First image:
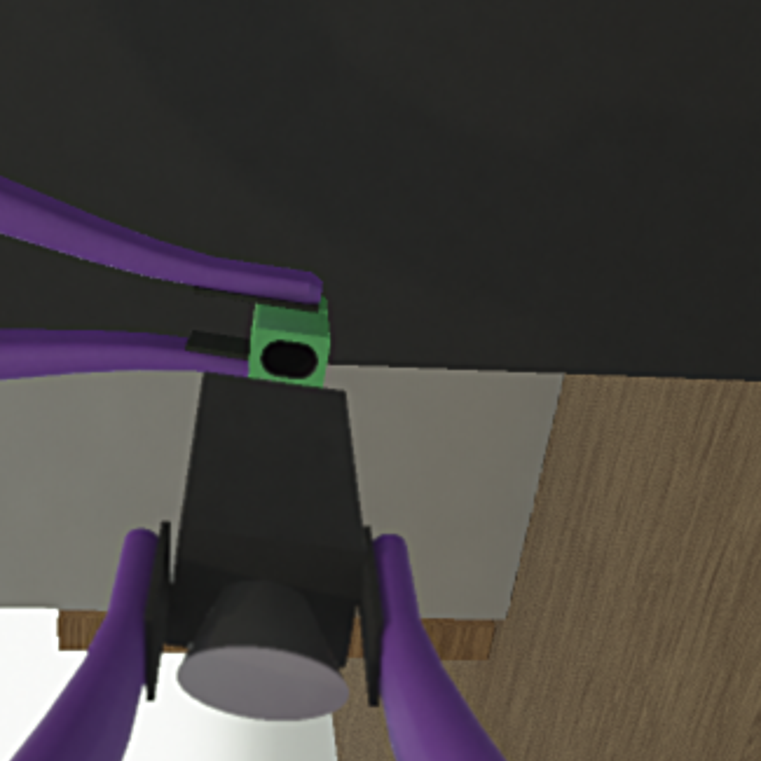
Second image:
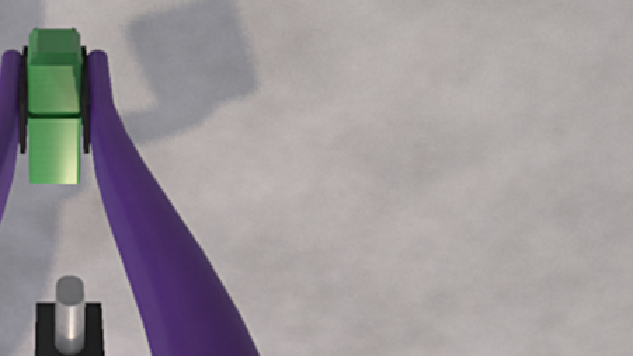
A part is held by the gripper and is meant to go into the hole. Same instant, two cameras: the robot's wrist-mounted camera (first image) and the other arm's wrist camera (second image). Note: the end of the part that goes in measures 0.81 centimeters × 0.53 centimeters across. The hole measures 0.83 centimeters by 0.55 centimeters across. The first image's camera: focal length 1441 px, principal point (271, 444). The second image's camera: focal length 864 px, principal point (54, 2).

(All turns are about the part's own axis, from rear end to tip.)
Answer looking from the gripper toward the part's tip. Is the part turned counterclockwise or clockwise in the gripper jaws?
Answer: Clockwise

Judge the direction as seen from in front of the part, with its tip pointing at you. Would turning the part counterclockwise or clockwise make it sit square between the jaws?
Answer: Clockwise

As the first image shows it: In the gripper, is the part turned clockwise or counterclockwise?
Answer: Clockwise

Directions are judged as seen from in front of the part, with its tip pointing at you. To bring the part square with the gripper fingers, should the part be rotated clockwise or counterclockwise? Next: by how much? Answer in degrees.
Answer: Clockwise, 7.0°

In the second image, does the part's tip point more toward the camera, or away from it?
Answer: Toward
